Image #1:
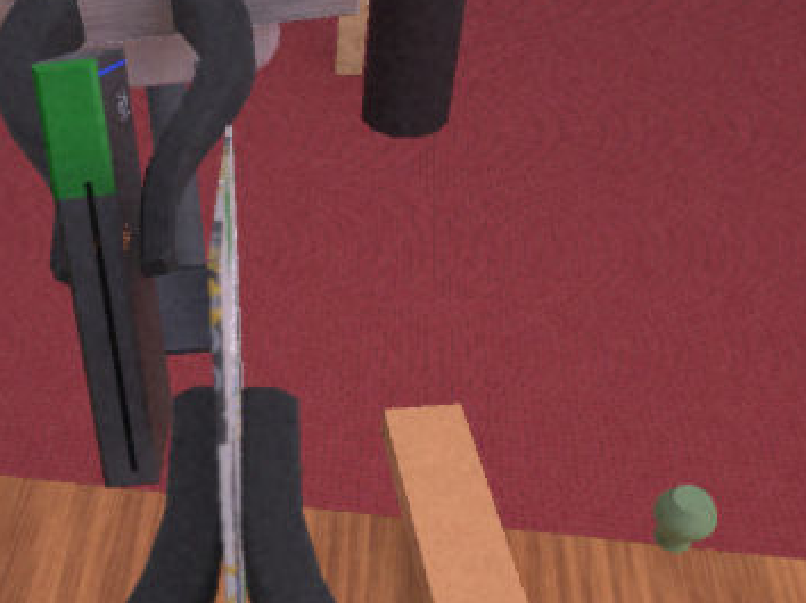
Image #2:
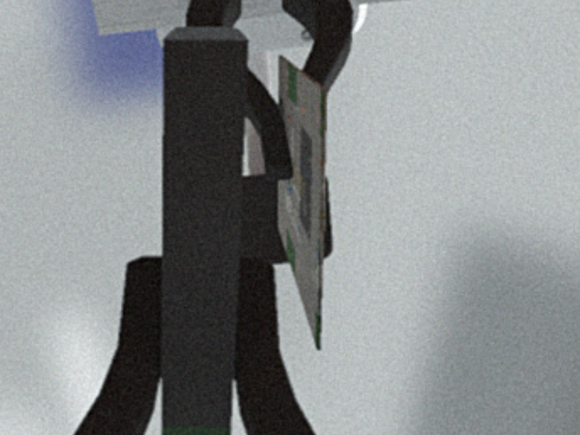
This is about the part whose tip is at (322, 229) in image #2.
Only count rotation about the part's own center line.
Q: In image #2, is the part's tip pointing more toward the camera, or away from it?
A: Toward
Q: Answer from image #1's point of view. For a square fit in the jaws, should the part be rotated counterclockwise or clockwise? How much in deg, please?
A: Clockwise, 3 degrees
